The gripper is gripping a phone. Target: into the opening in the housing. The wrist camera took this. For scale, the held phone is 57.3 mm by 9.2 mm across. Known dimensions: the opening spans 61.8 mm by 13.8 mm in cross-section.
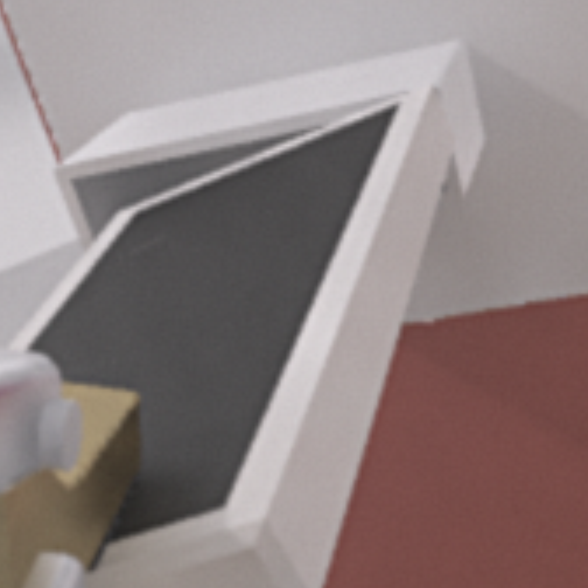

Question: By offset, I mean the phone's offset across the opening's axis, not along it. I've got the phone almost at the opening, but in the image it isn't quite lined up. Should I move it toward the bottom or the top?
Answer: bottom

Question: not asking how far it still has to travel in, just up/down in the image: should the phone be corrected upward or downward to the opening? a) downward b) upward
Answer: a

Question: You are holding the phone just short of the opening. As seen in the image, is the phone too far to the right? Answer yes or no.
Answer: Yes

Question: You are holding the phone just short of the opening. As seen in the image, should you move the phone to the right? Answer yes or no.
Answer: No

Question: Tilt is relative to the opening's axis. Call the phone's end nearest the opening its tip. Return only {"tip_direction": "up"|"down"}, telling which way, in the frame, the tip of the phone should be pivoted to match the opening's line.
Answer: {"tip_direction": "down"}

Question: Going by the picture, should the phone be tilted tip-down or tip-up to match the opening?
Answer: tip-down

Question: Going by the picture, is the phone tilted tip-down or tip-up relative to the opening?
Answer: tip-up

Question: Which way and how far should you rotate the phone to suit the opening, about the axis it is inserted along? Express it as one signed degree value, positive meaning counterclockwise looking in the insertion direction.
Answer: -10°

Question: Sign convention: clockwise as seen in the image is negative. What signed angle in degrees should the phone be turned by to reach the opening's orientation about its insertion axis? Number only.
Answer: -10

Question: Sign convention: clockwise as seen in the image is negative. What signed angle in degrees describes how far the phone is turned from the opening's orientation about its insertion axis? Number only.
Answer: 10
